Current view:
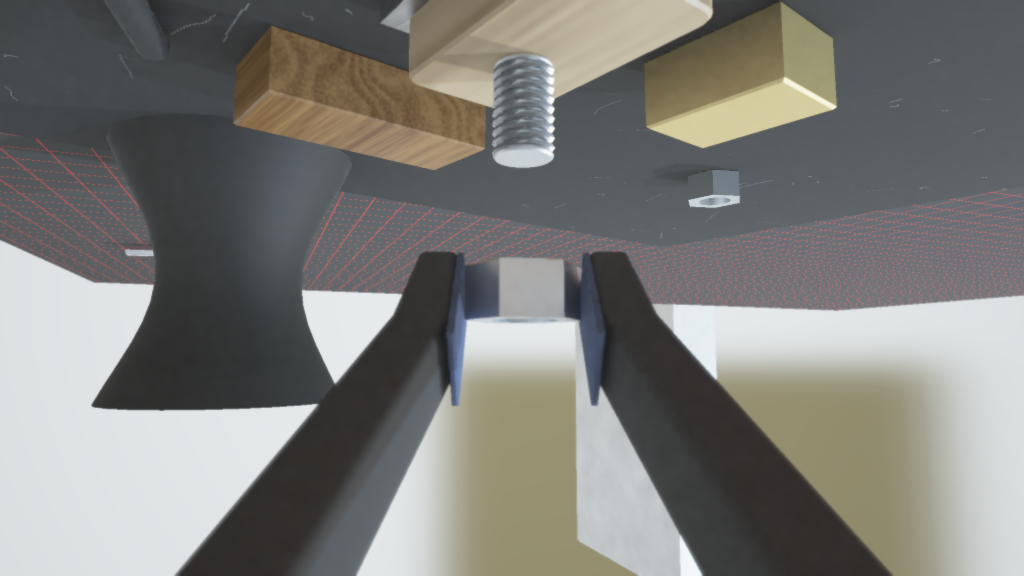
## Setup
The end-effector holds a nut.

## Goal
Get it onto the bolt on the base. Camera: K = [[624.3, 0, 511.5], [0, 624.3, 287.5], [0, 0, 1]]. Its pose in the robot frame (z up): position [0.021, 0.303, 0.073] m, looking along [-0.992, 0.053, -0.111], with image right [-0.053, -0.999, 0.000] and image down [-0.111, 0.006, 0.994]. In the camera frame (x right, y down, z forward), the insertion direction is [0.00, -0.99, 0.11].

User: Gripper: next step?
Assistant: It's lined up and straight, so slide it straight on.
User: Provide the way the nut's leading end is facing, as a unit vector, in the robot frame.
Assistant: [-0.01, 0.00, -1.00]
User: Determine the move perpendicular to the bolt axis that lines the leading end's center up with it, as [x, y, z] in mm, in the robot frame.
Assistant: [0.0, 0.0, 0.0]
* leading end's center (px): (523, 266)
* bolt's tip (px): (523, 158)
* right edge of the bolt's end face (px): (553, 158)
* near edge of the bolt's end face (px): (523, 148)
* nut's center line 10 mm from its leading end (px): (523, 319)
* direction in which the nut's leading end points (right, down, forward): [0.00, -0.99, 0.12]
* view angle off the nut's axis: 81°
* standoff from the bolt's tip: 20.6 mm
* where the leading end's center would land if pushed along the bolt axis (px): (523, 158)
